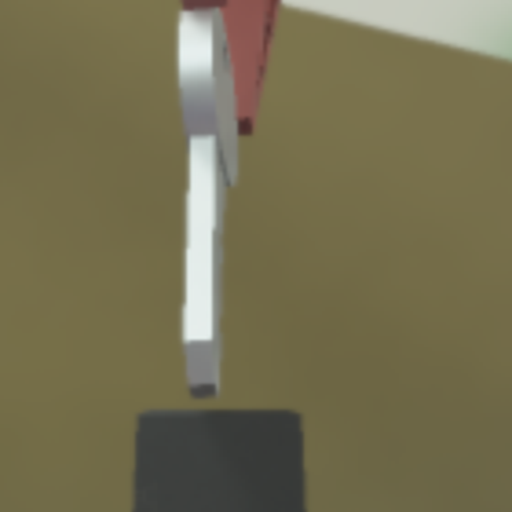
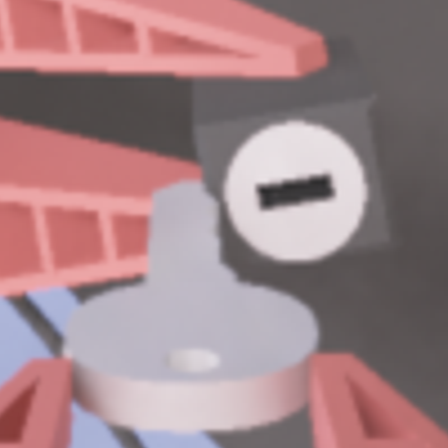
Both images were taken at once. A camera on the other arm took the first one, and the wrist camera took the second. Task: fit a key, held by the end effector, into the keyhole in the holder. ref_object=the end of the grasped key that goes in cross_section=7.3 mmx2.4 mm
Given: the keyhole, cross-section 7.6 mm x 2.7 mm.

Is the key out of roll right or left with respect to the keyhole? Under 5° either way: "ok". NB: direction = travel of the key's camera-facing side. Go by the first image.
Left
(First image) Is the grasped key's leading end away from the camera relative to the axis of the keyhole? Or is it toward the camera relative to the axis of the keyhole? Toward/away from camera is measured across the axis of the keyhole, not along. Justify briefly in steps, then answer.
The first image: tip at (203, 391), keyhole at (220, 453)
The second image: tip at (191, 194), keyhole at (295, 191)
Let g be the gap along the axis, d the offset away from the first image's camera, and s the offset to the right in the first image
s ≈ -1.6 mm
In the first image it looks 5.4 mm out along the axis: 0.87 g - 0.5 d = 5.4
In the second image it looks -9.9 mm across the axis (right is positive): 1.0 d - 0.02 s = -9.9
Solving: g = 0.5 mm, d = -9.9 mm
Answer: Toward
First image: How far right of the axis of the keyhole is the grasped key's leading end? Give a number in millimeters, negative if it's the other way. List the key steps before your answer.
Tip at (203, 391), keyhole at (220, 453)
Gap along the axis ≈ 0.6 mm
Pushed straight in, it lands at (203, 396)
Its miss has a component of 17.5 px left
Scale that way ≈ 10.81 px/mm
Offset = 17.5 / 10.81 = 1.6 mm
Answer: -1.6
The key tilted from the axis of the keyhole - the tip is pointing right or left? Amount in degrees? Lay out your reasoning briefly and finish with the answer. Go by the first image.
Tip at (203, 391)
30 mm back along its center line: (208, 141)
If it were straight, that would be at (205, 142)
The difference has a component of 2.9 px right
At about 9.49 px/mm, that's 2.9 / 9.49 = 0.3 mm
Its rear end leans asin(0.3 / 30) = 1° that way, so its tip points left
Answer: Left, 1°
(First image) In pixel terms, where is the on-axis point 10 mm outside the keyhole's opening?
(220, 363)
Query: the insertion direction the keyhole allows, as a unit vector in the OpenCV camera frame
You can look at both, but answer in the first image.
[0.00, 0.70, -0.72]
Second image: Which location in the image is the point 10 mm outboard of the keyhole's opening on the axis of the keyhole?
(302, 226)
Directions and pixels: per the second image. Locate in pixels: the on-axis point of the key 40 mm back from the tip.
(191, 370)
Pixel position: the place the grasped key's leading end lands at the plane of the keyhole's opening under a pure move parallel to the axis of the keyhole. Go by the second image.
(191, 192)
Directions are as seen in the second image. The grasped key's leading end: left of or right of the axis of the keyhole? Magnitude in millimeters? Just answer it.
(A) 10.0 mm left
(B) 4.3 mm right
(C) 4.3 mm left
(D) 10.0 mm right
A
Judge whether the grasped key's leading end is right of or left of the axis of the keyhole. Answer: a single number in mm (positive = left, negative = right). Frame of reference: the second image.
10.0
